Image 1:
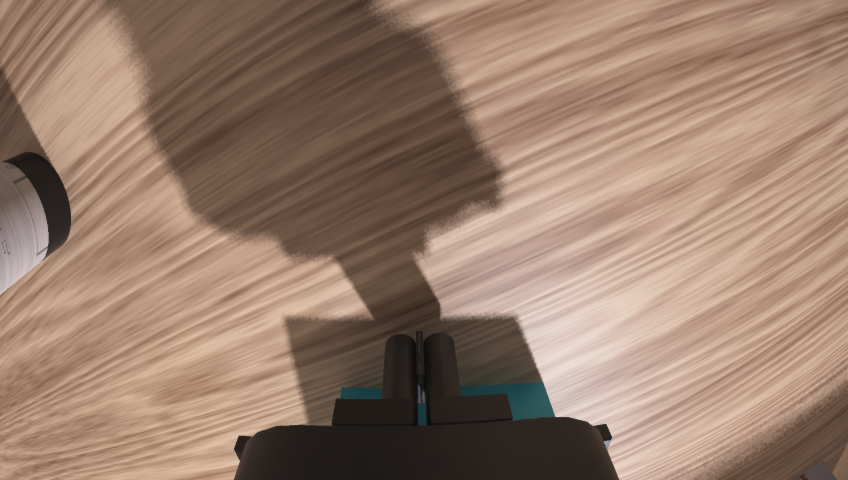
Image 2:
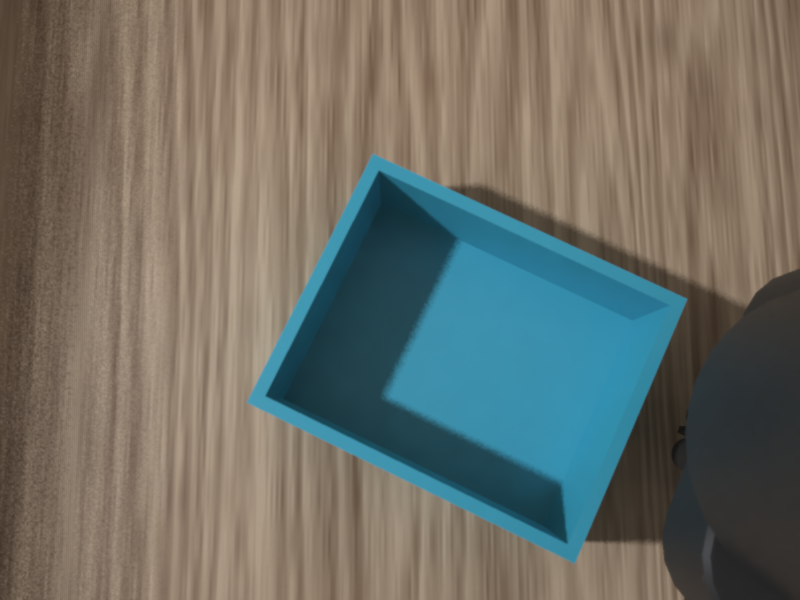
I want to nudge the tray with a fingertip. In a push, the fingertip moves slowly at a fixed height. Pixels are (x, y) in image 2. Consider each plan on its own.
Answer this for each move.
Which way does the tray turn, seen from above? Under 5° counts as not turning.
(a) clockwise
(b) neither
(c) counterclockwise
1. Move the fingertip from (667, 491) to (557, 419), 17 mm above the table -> b
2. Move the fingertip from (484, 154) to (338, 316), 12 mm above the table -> c
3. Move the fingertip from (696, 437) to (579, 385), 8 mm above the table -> b
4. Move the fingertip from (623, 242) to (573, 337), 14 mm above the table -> a
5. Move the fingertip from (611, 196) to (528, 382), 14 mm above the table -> a
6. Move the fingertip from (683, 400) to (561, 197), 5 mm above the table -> c
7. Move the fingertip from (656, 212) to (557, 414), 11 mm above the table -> a
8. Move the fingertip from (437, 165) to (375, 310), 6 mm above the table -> c
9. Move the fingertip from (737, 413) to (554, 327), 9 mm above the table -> c
